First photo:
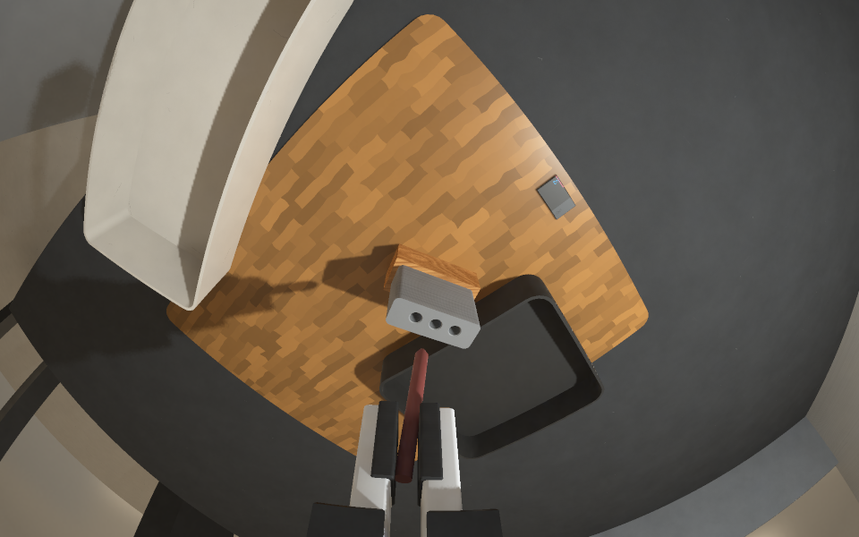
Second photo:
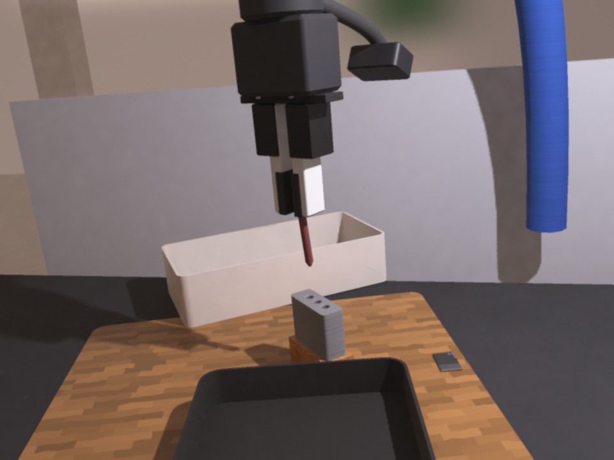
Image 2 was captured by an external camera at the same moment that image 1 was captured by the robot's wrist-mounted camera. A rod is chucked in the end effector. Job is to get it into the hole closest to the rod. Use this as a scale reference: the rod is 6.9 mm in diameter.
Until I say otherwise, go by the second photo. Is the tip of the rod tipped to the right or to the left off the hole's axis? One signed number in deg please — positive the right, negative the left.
4
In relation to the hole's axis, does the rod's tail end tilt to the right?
no
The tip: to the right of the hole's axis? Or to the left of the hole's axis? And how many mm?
right, 3 mm
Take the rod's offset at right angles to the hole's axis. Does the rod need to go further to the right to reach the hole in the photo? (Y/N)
N
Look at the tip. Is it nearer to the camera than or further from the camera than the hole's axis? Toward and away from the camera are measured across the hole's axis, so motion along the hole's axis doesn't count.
nearer
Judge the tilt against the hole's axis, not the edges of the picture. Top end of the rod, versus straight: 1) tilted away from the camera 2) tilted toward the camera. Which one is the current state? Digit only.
1
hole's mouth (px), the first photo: (415, 317)
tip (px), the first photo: (422, 350)
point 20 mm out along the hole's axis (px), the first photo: (415, 339)
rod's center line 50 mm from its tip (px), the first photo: (411, 425)
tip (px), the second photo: (310, 266)
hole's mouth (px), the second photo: (309, 296)
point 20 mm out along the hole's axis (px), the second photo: (307, 275)
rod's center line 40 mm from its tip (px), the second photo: (302, 220)
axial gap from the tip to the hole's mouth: 29 mm
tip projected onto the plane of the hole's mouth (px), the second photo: (312, 297)
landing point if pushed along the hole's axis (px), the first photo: (422, 318)
